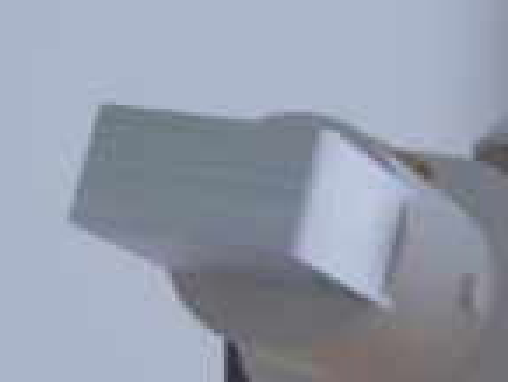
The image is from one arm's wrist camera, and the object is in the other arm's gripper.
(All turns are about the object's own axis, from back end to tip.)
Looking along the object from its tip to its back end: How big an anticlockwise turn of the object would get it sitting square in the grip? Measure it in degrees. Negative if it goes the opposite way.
15
